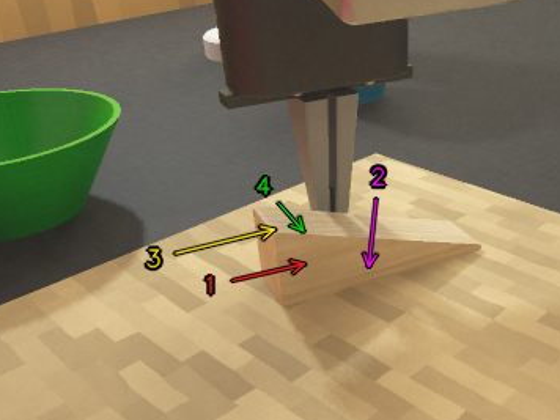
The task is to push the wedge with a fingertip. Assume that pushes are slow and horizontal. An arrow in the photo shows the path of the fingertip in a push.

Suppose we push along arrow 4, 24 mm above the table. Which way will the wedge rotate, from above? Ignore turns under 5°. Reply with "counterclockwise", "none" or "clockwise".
counterclockwise
